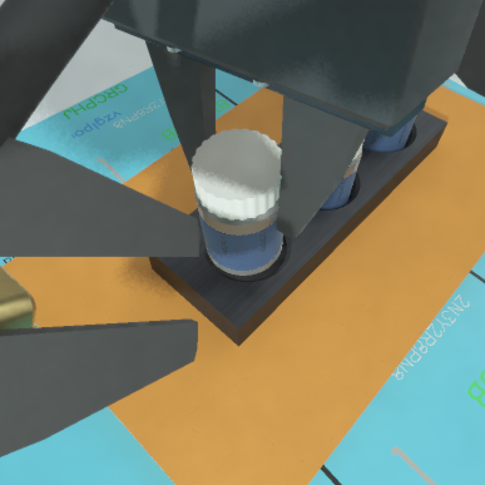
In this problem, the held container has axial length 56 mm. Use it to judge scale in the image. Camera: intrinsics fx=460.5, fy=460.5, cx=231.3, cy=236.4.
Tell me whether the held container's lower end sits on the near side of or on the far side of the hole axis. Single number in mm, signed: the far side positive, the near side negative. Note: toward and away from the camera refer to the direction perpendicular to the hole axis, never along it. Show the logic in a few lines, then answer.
Lower end at (244, 243), hole at (247, 243)
Gap along the axis ≈ 10.8 mm
Pushed straight in, it lands at (244, 256)
Its miss has a component of 13.0 px to the near side
Scale that way ≈ 1.73 px/mm
Offset = 13.0 / 1.73 = 7.5 mm
Answer: -7.5
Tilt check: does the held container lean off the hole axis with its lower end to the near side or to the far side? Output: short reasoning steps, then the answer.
If it were straight, the held container would be seen about 35° from end-on
It's seen about 30° from end-on
Its upper end leans 35 - 30 = 5° to the near side, so its lower end points to the far side
Answer: Far side
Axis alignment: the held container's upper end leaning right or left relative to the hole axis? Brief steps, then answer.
Lower end at (244, 243)
50 mm back along its center line: (238, 174)
If it were straight, that would be at (246, 165)
The difference has a component of 7.5 px left
At about 2.75 px/mm, that's 7.5 / 2.75 = 2.7 mm
Its upper end leans asin(2.7 / 50) = 3° that way, so its lower end points right
Answer: Left
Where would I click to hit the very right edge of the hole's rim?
(287, 244)
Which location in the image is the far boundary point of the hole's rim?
(248, 212)
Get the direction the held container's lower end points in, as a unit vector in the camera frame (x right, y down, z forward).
[0.07, 0.52, 0.85]
